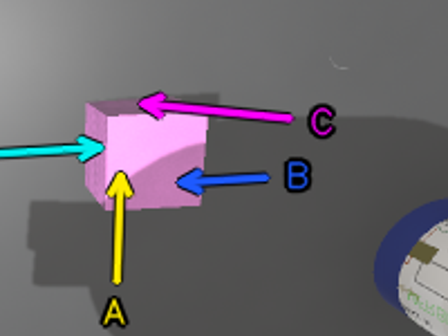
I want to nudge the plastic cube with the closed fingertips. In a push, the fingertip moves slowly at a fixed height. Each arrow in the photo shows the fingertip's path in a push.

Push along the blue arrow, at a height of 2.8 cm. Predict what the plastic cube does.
It slides, and turns clockwise by about 5° (seen from above).
